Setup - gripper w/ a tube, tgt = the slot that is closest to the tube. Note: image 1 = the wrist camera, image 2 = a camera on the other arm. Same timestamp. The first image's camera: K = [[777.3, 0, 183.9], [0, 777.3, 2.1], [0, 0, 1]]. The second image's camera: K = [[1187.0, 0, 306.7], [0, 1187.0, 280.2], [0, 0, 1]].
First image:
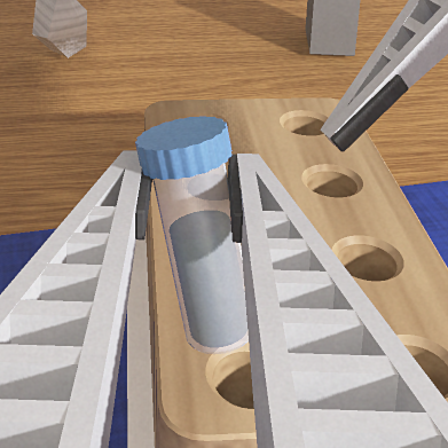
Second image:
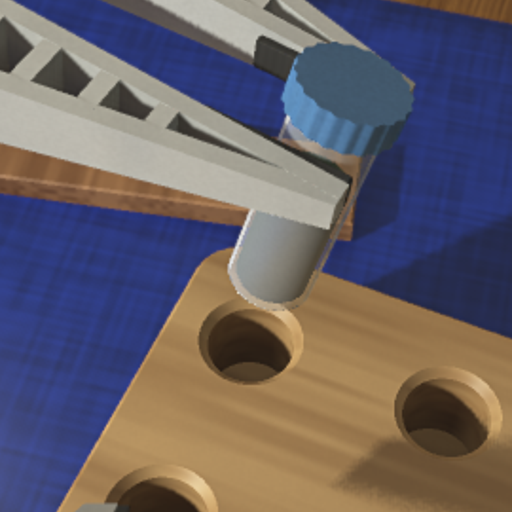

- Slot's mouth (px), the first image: (249, 372)
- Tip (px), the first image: (221, 334)
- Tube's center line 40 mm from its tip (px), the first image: (186, 157)
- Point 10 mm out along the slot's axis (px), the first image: (251, 336)
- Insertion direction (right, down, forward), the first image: [-0.02, 0.94, 0.33]
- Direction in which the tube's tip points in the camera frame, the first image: [0.19, 0.97, 0.16]
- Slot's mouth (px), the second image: (251, 339)
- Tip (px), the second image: (268, 280)
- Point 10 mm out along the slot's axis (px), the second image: (252, 308)
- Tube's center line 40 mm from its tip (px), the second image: (342, 110)
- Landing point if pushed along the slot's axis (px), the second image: (266, 314)
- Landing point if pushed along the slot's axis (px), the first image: (220, 372)
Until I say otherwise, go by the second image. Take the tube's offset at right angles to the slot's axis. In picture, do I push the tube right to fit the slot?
No
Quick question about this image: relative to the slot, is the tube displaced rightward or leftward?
It's displaced rightward.
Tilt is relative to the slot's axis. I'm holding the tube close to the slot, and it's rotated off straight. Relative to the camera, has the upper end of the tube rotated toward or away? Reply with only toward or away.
away
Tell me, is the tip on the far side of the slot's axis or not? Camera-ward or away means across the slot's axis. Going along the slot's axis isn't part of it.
Yes
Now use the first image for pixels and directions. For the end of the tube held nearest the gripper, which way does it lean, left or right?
left
